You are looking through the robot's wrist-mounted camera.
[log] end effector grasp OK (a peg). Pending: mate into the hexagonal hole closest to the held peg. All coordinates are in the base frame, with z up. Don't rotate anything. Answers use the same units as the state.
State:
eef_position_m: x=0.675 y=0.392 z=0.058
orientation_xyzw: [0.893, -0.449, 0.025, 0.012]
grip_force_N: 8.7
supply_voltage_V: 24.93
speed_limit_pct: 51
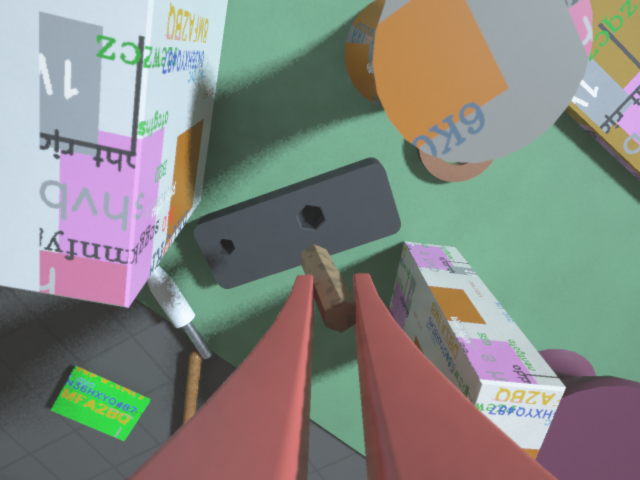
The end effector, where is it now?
x=0.675 y=0.392 z=0.058
